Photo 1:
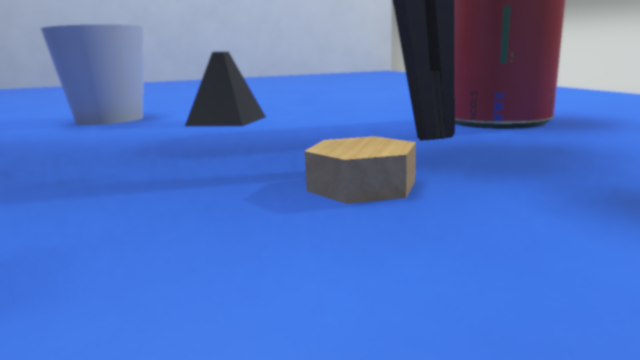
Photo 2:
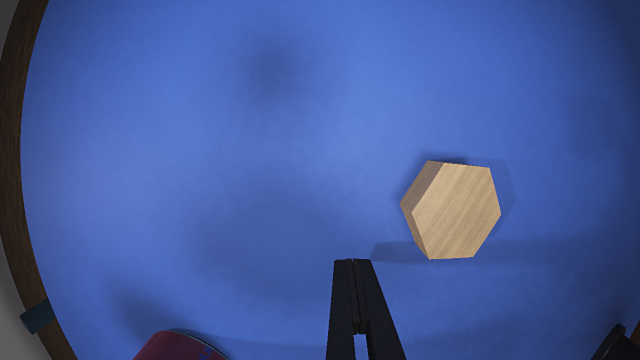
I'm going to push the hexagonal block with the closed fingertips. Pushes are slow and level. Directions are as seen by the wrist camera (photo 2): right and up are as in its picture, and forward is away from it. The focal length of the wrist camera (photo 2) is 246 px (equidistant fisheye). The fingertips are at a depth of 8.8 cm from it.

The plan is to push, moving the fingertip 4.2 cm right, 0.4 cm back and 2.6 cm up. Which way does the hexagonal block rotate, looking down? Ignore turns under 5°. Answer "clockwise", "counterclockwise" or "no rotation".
clockwise

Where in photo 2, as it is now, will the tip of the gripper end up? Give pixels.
(461, 196)

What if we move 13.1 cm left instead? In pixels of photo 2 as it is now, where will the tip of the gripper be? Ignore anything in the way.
(93, 241)
